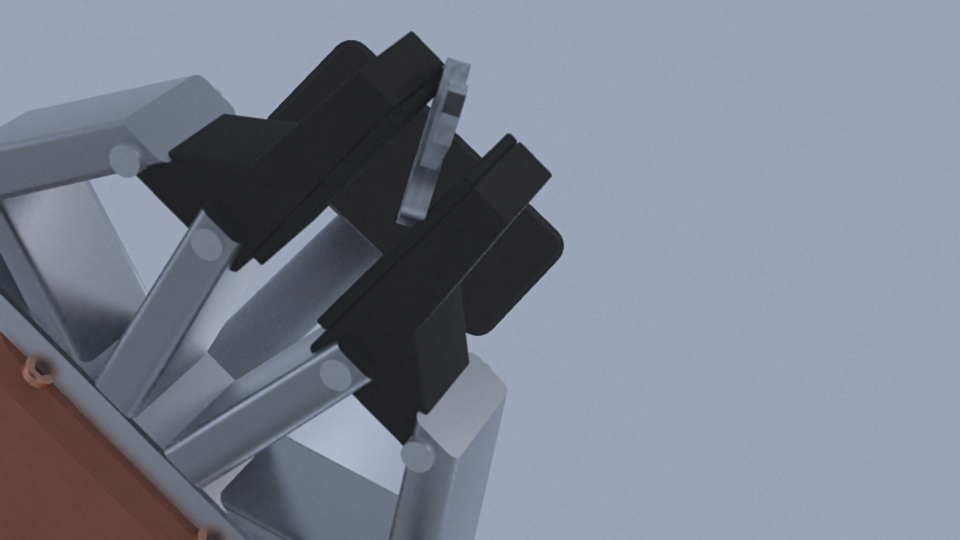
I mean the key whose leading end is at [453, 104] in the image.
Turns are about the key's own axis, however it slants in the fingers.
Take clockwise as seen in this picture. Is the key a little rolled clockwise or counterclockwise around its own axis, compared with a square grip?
Counterclockwise
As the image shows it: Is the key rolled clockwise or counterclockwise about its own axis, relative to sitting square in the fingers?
Counterclockwise
